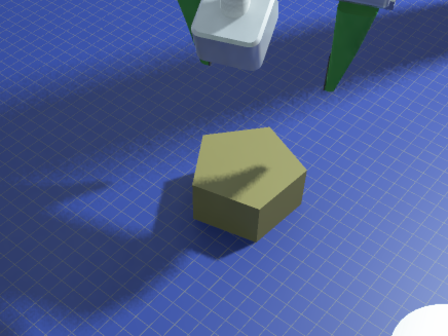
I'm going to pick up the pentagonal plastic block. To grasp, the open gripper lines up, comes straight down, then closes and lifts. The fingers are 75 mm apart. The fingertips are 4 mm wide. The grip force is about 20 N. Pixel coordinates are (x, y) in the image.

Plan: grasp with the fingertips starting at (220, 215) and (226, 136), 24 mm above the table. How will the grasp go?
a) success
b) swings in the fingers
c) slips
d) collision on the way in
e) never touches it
a
